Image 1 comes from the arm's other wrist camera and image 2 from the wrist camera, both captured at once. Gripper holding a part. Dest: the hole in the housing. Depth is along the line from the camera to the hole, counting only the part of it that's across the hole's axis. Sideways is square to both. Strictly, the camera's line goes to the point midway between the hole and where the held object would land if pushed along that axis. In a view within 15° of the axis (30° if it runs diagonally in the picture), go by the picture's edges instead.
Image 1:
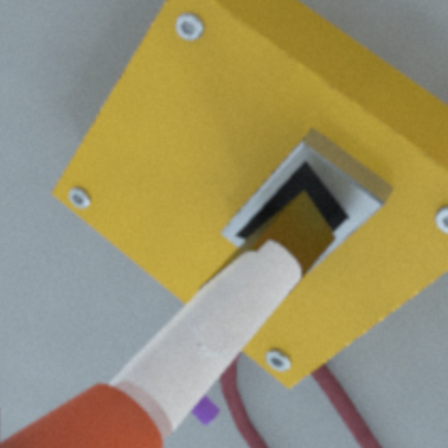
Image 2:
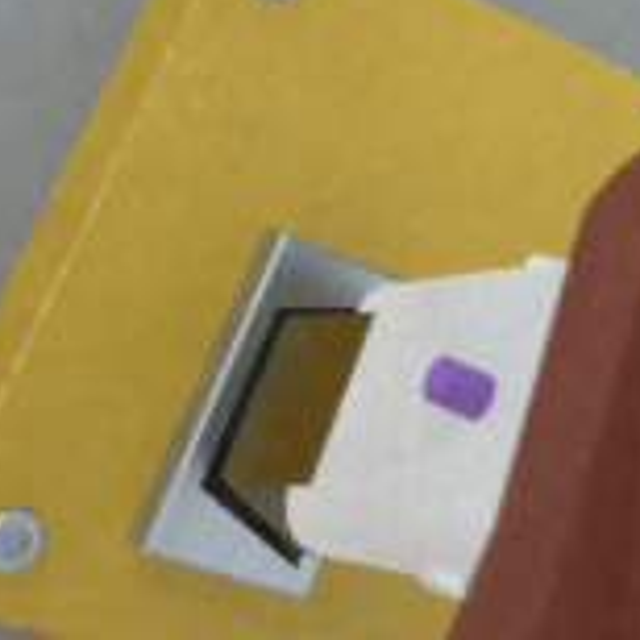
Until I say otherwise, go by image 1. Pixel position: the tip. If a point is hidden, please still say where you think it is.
(295, 233)
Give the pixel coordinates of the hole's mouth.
(295, 220)
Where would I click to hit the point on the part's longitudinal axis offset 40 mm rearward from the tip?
(133, 411)
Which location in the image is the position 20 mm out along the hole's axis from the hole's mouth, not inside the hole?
(244, 298)
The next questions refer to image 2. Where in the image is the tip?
(294, 413)
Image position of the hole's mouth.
(296, 415)
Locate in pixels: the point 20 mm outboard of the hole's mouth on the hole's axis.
(388, 464)
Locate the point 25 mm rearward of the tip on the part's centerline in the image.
(469, 418)
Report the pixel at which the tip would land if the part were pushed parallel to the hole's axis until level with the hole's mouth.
(286, 408)
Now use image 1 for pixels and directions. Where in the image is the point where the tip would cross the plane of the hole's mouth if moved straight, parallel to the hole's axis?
(300, 225)
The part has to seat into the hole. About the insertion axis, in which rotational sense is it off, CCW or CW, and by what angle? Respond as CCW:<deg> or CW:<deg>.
CW:3
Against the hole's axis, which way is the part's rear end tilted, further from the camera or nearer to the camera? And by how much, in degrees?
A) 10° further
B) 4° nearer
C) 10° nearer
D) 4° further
A
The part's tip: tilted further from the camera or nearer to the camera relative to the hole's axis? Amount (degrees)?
Nearer, 10°
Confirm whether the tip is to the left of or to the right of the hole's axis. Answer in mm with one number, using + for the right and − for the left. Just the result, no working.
1.0
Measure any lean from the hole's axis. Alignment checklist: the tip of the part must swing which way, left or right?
left
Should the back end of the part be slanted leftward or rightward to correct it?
It should be slanted rightward.
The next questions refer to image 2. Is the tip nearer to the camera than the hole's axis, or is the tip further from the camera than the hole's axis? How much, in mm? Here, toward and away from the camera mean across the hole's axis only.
Nearer, 1.0 mm
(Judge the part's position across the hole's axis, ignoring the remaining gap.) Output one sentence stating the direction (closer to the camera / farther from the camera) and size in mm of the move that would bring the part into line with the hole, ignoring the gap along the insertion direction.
Move it 1.0 mm farther from the camera.
